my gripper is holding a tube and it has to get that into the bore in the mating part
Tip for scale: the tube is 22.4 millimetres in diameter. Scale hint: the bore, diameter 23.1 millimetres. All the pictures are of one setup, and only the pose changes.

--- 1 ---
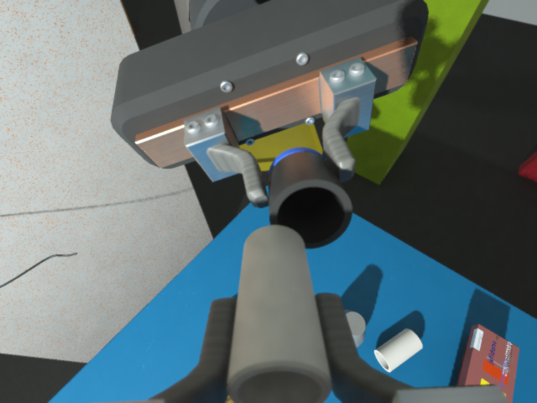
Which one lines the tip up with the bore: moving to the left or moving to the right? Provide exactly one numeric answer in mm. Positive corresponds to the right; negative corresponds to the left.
+14.5
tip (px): (274, 250)
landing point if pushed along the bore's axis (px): (274, 249)
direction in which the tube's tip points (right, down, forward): [-0.01, -0.49, 0.87]
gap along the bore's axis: 0.5 mm

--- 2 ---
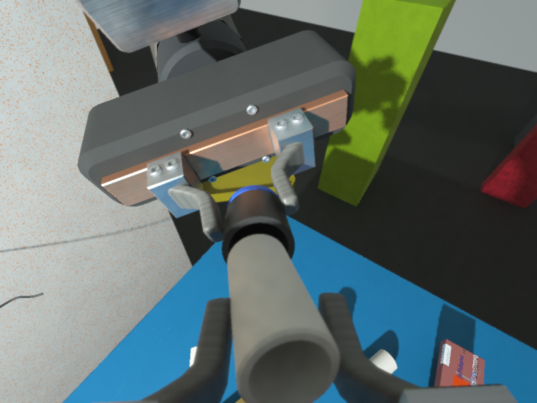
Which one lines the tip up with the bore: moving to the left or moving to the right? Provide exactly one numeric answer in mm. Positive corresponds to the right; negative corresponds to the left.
+1.0
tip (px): (257, 261)
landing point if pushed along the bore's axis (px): (256, 254)
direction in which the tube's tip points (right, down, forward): [-0.19, -0.28, 0.94]
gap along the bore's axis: 4.5 mm

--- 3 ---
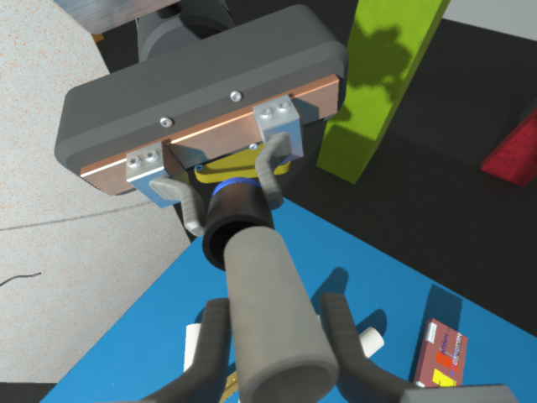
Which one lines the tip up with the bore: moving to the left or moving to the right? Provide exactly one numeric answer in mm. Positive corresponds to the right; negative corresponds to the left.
-5.4
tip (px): (255, 252)
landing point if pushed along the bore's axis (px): (254, 244)
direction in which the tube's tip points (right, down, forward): [-0.22, -0.46, 0.86]
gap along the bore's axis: 4.4 mm

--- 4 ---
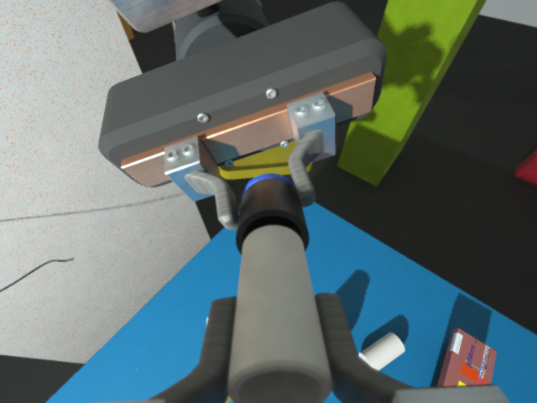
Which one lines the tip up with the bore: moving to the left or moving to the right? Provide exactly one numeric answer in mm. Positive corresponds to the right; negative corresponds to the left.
0.0
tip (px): (273, 250)
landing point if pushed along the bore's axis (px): (272, 240)
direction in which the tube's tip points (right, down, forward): [-0.02, -0.49, 0.87]
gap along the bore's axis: 5.5 mm

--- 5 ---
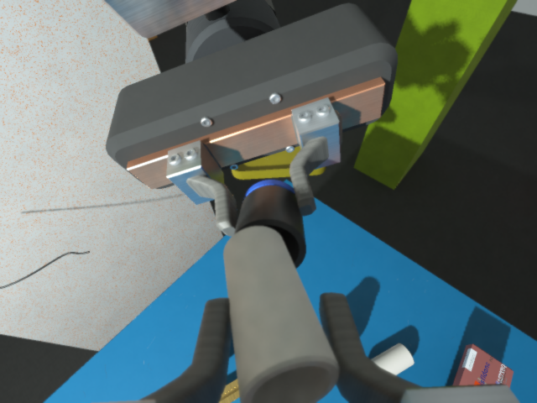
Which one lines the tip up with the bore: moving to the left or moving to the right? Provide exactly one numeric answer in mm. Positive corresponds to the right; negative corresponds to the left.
+5.1
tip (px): (254, 251)
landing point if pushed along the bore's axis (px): (255, 245)
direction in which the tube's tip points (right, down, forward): [-0.23, -0.48, 0.85]
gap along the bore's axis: 3.2 mm

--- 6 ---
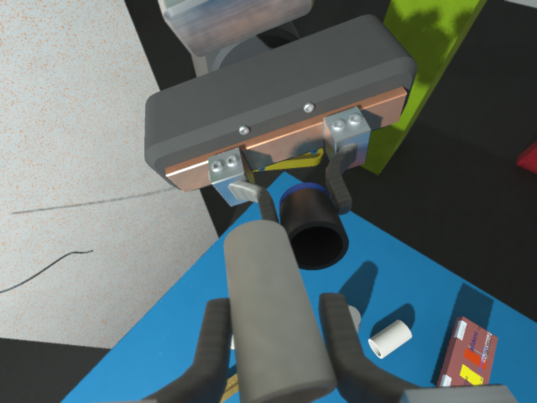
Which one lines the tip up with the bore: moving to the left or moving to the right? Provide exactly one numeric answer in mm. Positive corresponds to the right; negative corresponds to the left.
+22.6
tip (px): (255, 242)
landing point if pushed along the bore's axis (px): (256, 219)
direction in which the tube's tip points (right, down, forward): [-0.21, -0.66, 0.72]
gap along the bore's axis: 13.2 mm

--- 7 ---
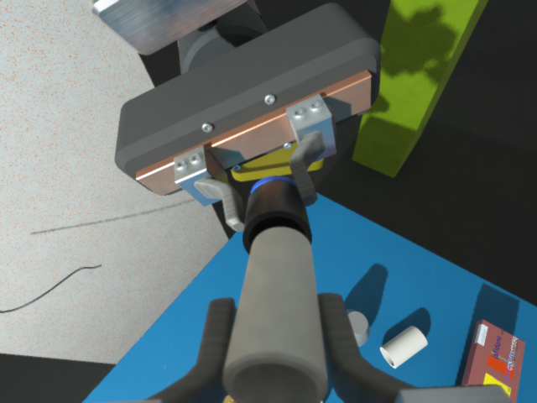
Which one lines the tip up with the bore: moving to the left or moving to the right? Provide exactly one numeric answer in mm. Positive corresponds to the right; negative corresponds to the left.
-1.4
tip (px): (281, 252)
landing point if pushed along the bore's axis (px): (280, 236)
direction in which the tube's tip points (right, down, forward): [0.08, -0.44, 0.90]
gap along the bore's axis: 9.9 mm
